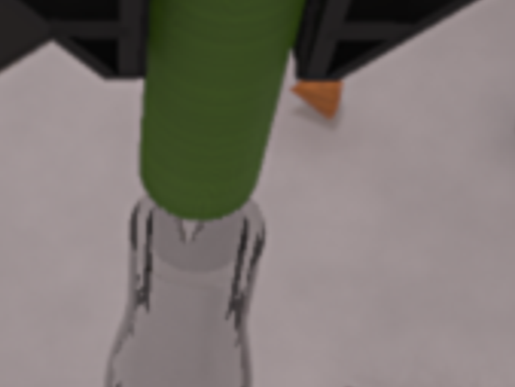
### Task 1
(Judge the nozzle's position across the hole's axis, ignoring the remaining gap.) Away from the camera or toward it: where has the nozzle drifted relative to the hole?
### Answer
Toward it
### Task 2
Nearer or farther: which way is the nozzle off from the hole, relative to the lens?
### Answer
Nearer
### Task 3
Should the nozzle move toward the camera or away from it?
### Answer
away
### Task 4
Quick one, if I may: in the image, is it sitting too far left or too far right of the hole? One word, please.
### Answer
left
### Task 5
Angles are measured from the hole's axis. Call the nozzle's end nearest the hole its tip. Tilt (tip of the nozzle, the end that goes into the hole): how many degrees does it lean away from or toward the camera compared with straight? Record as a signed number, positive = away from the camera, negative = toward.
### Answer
6°
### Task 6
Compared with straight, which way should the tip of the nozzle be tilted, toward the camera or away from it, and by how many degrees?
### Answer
Toward the camera, 6°
